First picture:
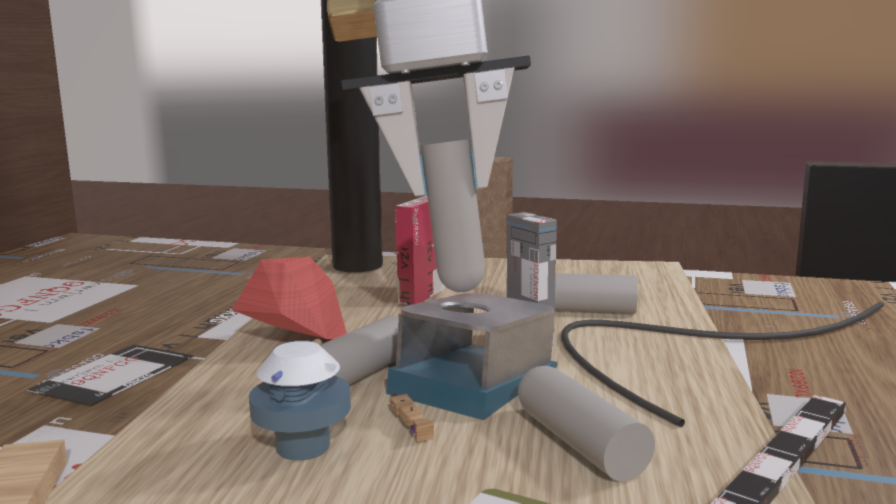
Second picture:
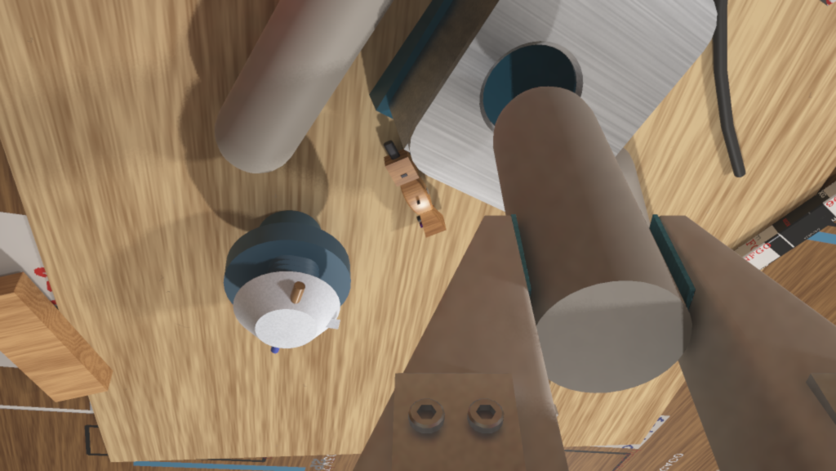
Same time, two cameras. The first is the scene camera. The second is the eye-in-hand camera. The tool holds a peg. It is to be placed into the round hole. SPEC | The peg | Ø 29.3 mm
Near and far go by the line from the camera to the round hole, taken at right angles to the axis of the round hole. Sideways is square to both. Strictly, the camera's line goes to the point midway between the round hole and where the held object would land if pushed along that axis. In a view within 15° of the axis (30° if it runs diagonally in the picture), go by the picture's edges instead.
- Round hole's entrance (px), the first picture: [464, 307]
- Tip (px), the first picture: [463, 291]
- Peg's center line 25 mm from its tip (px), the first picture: [458, 251]
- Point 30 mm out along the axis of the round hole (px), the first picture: [467, 258]
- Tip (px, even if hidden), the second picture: [538, 116]
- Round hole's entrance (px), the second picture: [531, 94]
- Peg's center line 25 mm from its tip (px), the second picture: [551, 159]
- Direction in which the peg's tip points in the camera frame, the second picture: [0.00, -0.60, 0.80]
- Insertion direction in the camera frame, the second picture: [-0.19, -0.59, 0.79]
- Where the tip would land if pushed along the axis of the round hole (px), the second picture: [527, 101]
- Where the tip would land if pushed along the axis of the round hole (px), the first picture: [462, 308]

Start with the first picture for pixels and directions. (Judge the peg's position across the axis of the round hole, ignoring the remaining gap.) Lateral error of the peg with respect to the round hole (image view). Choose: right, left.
Left

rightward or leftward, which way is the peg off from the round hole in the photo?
leftward

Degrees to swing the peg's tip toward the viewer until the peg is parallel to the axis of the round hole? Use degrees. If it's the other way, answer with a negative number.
1

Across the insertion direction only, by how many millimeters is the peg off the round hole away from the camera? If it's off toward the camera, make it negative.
-2.5 mm
